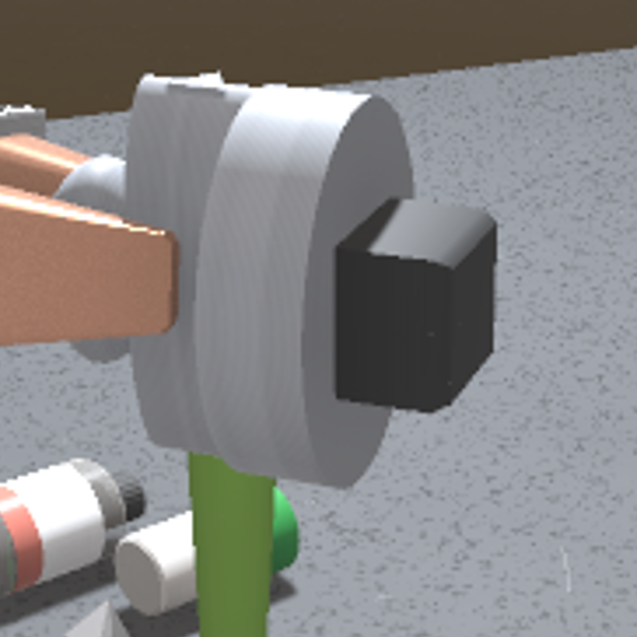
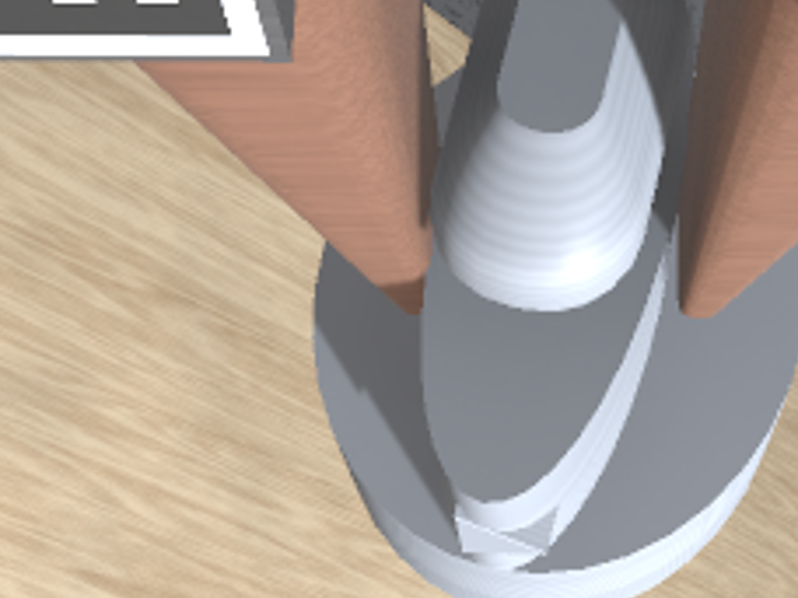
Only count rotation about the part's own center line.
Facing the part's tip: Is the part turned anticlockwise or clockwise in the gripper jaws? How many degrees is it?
12° anticlockwise
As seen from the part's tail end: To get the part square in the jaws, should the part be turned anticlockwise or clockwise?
anticlockwise
